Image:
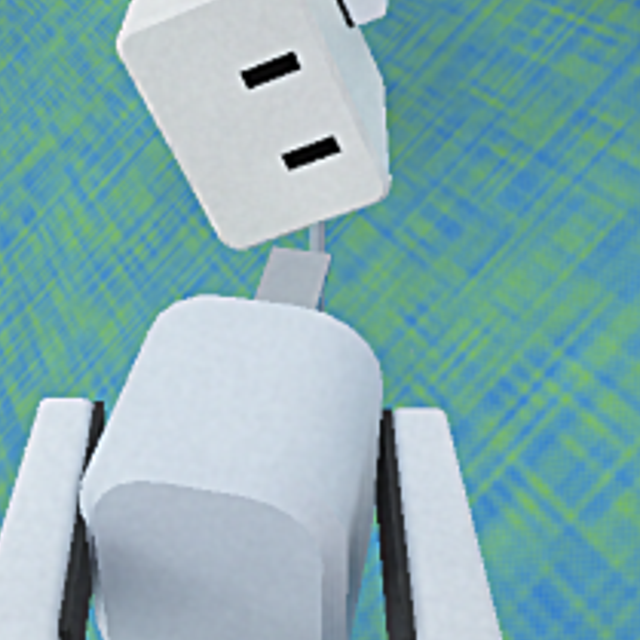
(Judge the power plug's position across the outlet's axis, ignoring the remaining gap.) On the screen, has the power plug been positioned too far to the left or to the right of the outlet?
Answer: It has been positioned too far to the right.

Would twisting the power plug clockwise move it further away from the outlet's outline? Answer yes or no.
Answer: Yes

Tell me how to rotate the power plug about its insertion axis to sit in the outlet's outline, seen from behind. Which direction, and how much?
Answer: Counterclockwise, 24 degrees

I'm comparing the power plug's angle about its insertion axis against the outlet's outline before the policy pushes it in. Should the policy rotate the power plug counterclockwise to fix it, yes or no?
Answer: Yes.

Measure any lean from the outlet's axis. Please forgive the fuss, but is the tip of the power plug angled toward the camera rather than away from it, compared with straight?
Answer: Yes

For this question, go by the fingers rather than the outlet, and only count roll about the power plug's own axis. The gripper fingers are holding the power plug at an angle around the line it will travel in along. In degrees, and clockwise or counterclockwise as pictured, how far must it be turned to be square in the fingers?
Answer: 3 degrees, clockwise

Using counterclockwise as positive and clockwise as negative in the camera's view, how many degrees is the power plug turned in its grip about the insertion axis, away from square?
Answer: +3°

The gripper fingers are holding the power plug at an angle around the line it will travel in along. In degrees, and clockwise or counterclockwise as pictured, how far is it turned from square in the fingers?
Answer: 3 degrees, counterclockwise

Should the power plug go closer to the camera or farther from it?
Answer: Closer

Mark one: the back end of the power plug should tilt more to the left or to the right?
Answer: right

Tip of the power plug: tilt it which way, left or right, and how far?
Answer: 9° to the left

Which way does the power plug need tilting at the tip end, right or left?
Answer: Left
